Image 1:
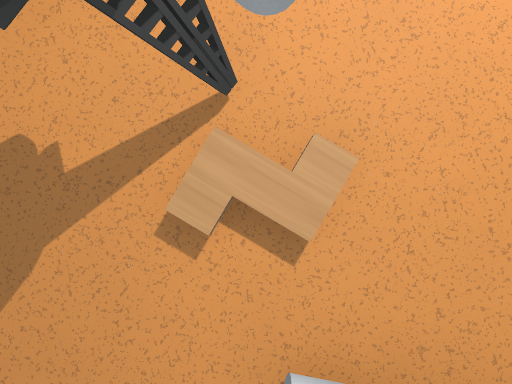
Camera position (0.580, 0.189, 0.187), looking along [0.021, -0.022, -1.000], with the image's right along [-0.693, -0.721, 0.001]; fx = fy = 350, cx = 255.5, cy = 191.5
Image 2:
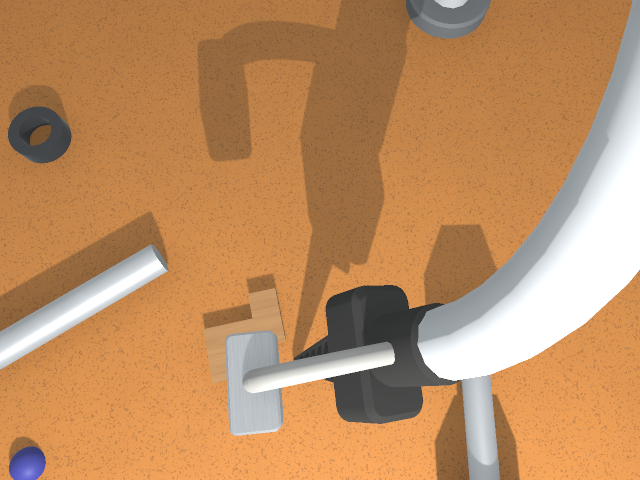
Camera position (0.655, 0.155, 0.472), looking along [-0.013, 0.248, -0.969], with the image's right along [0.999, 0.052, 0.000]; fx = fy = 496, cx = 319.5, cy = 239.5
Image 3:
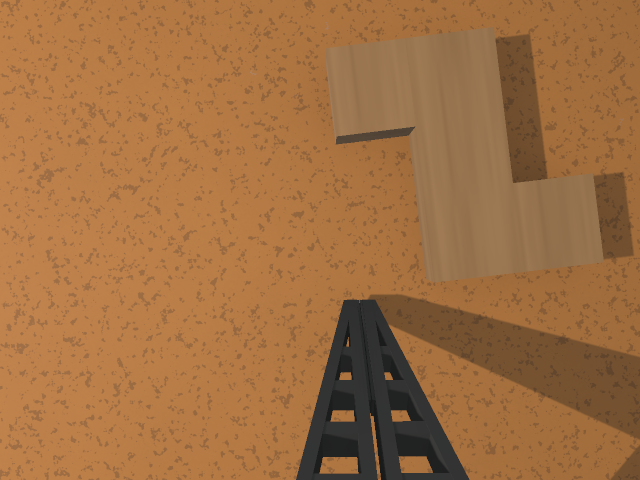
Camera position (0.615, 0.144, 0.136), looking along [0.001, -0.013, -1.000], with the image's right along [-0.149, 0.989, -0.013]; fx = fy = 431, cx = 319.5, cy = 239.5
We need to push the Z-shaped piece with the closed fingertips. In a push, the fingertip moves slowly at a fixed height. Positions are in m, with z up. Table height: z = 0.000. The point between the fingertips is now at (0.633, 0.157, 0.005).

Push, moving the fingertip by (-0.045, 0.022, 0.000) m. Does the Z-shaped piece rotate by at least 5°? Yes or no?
Yes
